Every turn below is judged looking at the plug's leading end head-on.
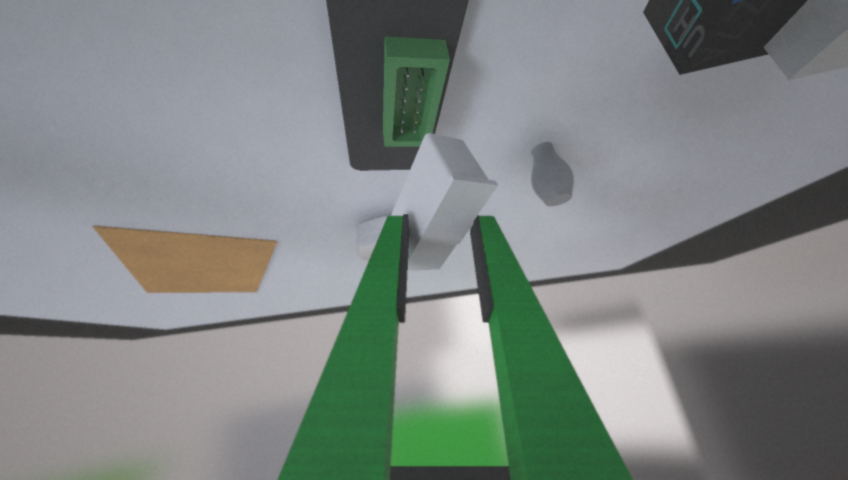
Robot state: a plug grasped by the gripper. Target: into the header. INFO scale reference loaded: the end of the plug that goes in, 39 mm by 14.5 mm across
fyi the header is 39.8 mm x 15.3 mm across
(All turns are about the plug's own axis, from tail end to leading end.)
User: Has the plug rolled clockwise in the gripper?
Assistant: No
